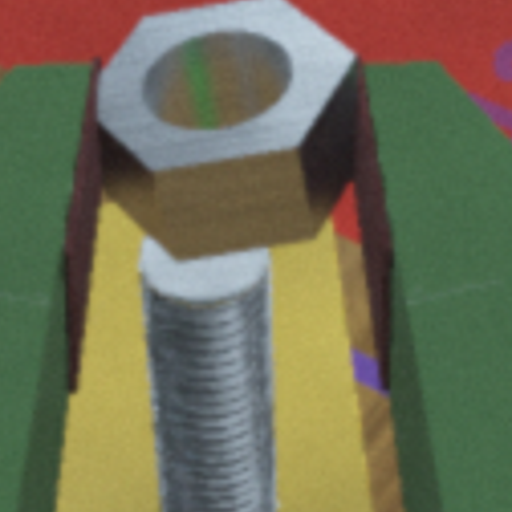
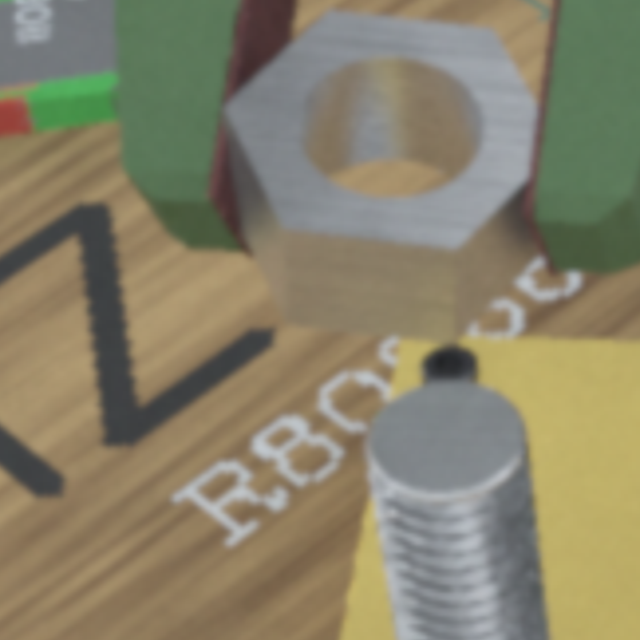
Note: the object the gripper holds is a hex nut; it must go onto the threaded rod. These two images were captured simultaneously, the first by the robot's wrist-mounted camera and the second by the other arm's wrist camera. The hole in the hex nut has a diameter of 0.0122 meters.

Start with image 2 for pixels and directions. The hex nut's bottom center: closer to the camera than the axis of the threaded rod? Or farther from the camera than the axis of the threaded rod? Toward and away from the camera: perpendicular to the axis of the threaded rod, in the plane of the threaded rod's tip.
Farther
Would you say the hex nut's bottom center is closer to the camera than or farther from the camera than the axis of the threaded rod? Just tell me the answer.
Farther
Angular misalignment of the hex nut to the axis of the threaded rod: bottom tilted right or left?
Left
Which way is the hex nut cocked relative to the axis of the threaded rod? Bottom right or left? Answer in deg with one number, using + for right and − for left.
-6
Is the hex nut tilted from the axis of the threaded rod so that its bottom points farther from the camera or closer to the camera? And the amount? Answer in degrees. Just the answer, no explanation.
7 degrees farther
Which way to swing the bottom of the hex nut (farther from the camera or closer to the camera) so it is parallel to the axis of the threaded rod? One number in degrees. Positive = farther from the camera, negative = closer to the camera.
-7
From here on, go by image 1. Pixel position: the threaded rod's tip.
(204, 252)
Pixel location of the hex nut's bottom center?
(238, 173)
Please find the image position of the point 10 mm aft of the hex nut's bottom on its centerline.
(217, 81)
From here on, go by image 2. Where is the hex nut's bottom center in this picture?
(390, 227)
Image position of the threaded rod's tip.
(445, 436)
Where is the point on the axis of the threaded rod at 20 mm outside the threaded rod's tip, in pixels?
(417, 229)
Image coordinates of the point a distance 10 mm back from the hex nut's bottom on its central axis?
(391, 128)
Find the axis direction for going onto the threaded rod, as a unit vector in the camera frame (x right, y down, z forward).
[0.08, 0.63, 0.77]
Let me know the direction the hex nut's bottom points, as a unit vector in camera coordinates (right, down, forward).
[-0.04, 0.54, 0.84]
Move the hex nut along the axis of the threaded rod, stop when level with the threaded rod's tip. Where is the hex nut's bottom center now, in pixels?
(413, 383)
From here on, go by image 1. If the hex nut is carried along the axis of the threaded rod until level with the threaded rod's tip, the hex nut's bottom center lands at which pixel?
(242, 293)
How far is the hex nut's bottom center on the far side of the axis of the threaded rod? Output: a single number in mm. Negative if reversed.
-4.9
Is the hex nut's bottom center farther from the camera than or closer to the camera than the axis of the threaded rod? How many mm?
4.9 mm closer
